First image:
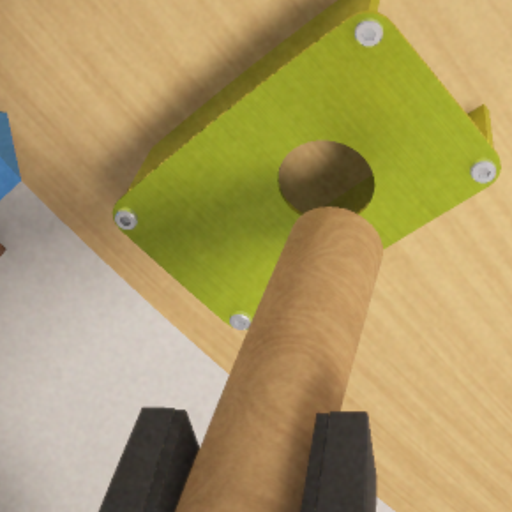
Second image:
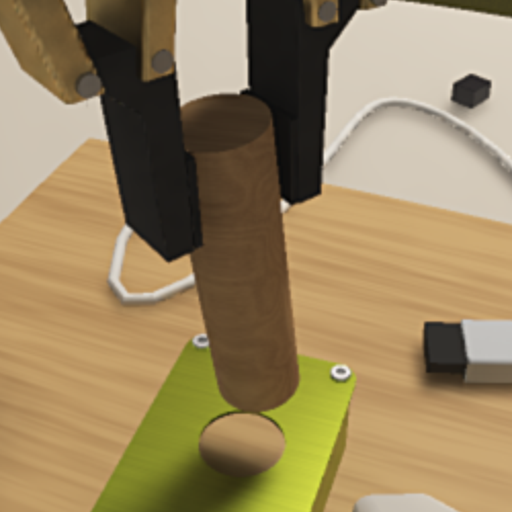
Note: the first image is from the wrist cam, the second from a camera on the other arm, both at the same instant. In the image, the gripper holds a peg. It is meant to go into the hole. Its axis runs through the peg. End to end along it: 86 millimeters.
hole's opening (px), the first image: (325, 183)
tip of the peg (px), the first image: (336, 246)
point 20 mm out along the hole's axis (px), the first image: (316, 226)
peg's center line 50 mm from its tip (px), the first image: (282, 399)
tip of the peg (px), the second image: (258, 379)
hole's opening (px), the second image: (241, 442)
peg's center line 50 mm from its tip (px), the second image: (237, 247)
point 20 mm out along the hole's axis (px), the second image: (239, 397)
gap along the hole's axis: 25.7 mm
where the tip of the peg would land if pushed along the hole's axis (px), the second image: (259, 438)
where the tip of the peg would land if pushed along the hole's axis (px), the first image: (346, 188)
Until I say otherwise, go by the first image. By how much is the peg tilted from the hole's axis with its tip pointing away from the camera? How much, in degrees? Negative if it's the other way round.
-2.1
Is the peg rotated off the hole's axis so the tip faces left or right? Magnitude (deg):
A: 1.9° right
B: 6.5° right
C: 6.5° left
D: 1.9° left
B
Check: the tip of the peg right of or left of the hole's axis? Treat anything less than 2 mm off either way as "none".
right
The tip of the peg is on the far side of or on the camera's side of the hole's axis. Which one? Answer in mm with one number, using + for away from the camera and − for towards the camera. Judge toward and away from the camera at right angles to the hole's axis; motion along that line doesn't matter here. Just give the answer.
0.5
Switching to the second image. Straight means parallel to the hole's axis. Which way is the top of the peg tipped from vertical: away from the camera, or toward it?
toward
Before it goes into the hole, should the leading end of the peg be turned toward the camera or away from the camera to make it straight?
toward
